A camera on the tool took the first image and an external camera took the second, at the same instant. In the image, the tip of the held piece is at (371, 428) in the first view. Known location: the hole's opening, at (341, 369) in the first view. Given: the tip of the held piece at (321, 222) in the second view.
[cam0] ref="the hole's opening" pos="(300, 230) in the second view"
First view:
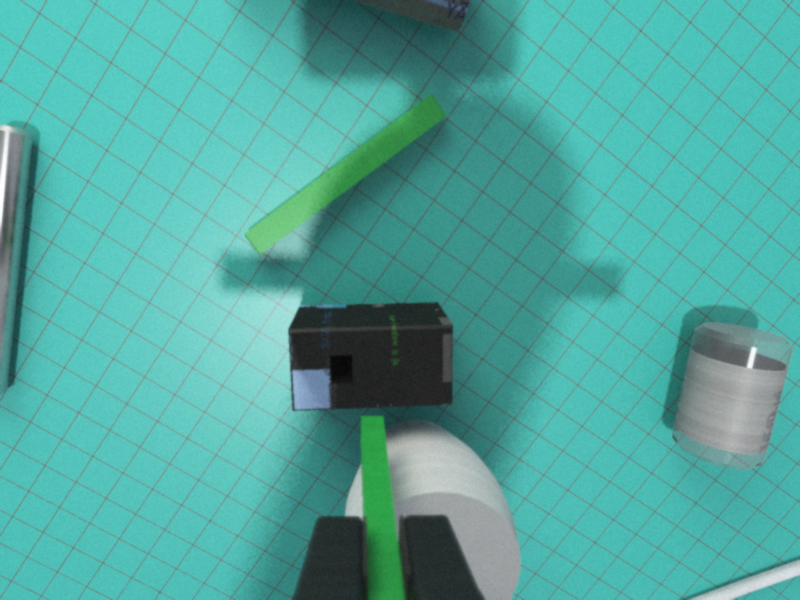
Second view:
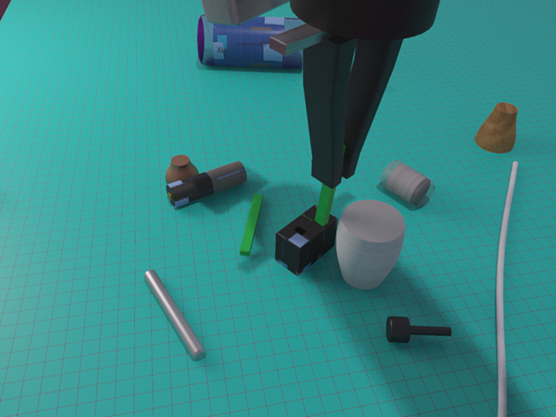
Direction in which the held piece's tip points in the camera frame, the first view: [-0.09, -0.28, 0.96]
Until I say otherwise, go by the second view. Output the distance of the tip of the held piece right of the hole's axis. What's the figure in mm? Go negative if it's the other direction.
14.8
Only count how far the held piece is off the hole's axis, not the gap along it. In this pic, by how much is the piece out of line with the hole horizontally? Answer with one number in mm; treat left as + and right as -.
-14.8 mm
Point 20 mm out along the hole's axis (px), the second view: (301, 210)
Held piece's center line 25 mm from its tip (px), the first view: (375, 486)
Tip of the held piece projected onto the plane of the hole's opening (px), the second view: (319, 233)
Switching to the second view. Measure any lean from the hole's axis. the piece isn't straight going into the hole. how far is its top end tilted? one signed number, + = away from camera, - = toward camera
-2°
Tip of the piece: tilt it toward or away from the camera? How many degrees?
Toward, 2°
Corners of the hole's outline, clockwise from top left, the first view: (329, 355), (352, 354), (353, 383), (330, 384)
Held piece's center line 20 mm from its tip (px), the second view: (325, 202)
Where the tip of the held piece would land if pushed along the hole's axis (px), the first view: (370, 410)
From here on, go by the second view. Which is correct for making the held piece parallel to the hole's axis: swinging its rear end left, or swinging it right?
Left
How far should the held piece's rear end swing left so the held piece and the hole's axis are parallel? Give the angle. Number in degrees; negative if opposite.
4
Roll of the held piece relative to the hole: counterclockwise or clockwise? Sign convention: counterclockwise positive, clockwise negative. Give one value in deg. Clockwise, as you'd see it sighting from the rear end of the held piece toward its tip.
-3
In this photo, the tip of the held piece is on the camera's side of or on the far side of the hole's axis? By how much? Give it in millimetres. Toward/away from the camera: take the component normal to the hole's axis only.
1.0 mm to the camera's side
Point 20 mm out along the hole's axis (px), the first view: (338, 396)
